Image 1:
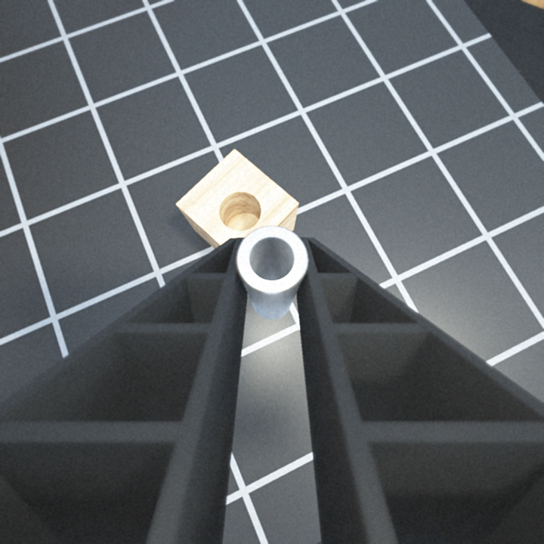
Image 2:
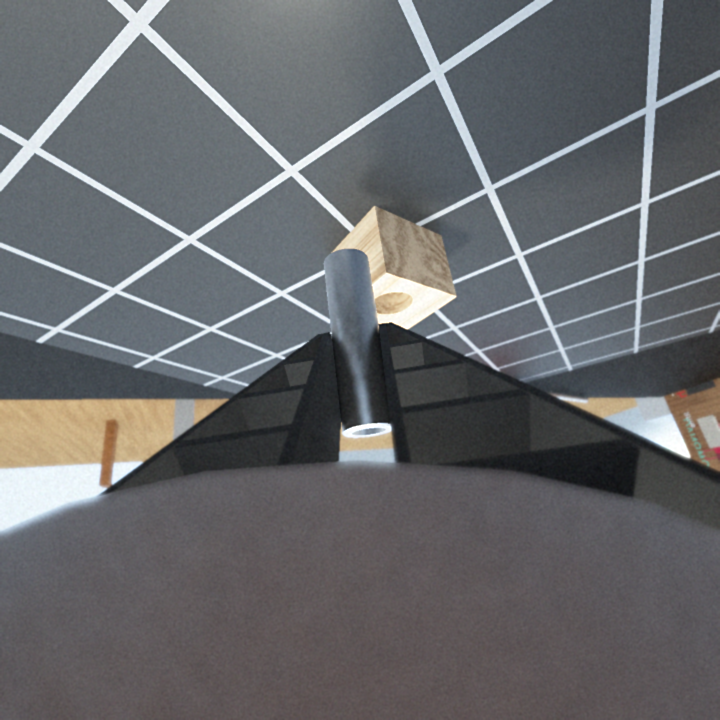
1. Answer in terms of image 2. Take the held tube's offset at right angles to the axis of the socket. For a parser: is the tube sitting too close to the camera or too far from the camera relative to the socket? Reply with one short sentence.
It is too close to the camera.

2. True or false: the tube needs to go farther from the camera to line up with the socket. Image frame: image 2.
True

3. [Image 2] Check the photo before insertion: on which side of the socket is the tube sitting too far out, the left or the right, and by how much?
The left, 13.0 mm

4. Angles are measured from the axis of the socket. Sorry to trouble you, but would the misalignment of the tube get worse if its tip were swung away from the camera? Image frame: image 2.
No

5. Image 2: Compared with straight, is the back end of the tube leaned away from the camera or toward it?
Away from the camera
